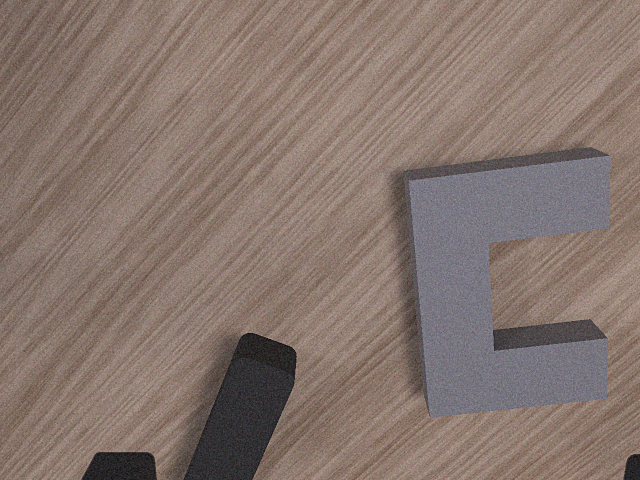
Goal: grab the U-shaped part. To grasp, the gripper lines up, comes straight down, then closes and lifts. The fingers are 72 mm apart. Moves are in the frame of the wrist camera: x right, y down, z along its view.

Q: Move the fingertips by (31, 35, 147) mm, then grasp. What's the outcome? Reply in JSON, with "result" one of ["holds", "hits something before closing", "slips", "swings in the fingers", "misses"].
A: {"result": "misses"}

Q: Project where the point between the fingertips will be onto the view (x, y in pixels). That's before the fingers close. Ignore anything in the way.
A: (428, 422)
